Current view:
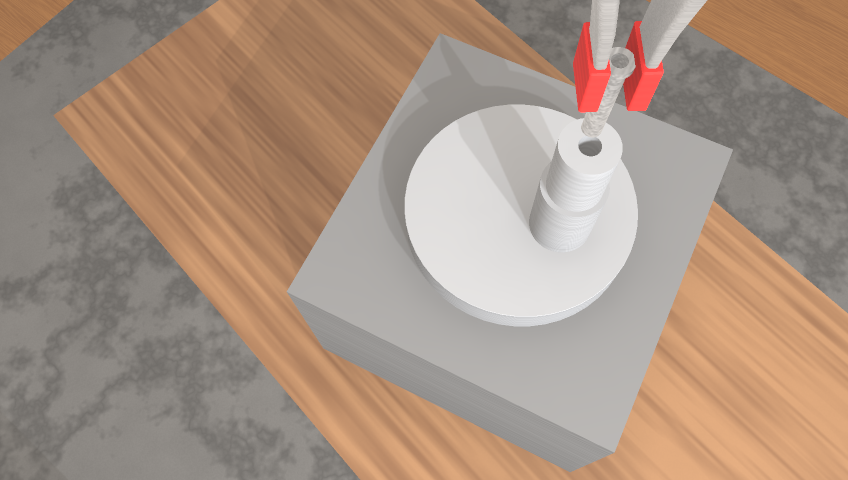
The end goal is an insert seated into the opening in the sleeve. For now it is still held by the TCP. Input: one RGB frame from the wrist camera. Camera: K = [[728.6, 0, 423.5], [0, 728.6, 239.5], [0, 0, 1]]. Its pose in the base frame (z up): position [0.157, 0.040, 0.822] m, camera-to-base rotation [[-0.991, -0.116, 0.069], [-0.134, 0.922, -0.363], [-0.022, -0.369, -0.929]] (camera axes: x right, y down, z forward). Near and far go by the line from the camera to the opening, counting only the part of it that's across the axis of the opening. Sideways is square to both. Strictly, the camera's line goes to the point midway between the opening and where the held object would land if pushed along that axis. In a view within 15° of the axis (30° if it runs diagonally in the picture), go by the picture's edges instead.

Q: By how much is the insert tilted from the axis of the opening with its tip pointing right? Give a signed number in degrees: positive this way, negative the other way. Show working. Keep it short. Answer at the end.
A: Tip at [591, 128]
30 mm back along its center line: [616, 69]
If it were straight, that would be at [613, 69]
The difference has a component of 2.3 px right
At about 3.9 px/mm, that's 2.3 / 3.9 = 0.6 mm
Its top leans asin(0.6 / 30) = 1° that way, so its tip points left
Final answer: -1

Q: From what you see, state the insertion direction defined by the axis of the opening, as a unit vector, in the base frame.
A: [0.00, 0.00, -1.00]

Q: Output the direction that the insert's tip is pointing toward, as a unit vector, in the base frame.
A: [0.02, 0.00, -1.00]

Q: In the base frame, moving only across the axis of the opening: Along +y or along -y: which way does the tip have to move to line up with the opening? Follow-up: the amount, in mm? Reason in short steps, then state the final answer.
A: Move right ≈ 1.5 mm, along [-0.97, 0.26, 0.00]
Move to the far side ≈ 0.0 mm, along [-0.26, -0.97, 0.00]
y: 1.5 × 0.26 + 0.0 × -0.97 = 0.4 mm
Final answer: +y, 0.4 mm

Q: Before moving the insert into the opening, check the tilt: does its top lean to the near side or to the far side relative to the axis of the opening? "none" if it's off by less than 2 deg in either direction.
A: none
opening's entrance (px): [590, 145]
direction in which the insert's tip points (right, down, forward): [0.00, 0.37, 0.93]
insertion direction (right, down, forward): [0.02, 0.37, 0.93]
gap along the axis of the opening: 9.8 mm
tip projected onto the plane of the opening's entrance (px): [585, 144]
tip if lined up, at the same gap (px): [596, 129]
